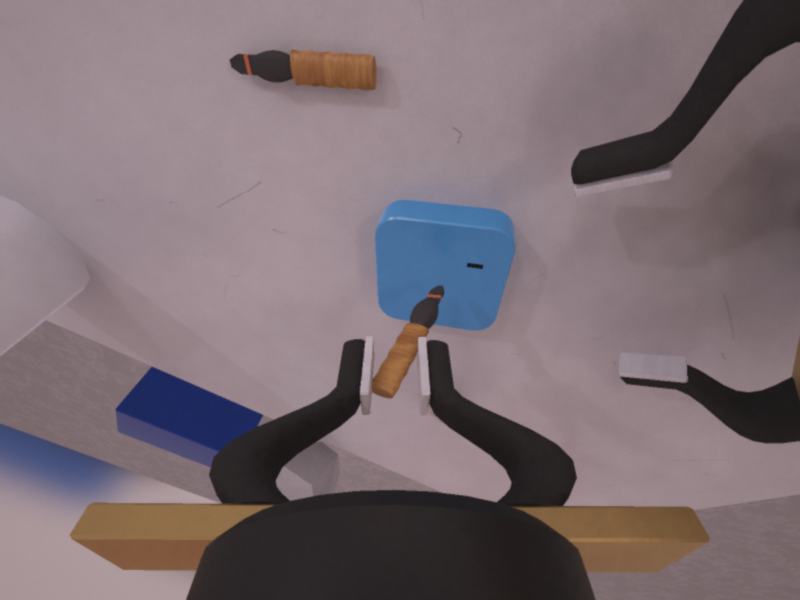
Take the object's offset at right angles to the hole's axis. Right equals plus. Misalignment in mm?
-11.8 mm
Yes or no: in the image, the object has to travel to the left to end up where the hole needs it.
No
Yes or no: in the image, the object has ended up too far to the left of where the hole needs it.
Yes
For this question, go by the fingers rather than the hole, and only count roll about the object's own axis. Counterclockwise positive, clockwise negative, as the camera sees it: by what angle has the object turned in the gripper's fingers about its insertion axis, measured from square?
23°
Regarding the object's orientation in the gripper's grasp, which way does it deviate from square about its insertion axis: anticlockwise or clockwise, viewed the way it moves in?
Anticlockwise
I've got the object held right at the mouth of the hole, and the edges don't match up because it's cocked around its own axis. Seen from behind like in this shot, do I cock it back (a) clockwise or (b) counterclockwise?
a
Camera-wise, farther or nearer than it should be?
Farther
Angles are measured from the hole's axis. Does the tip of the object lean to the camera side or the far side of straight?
It leans to the camera side, by 6°.
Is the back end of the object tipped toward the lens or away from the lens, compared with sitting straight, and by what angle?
Away from the lens, 6°
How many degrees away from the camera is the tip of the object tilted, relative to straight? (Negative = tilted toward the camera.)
-6°
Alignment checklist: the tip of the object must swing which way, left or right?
left
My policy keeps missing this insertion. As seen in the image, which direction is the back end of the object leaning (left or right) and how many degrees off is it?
Left, 15 degrees
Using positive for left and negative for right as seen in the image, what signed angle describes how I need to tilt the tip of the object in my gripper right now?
15°
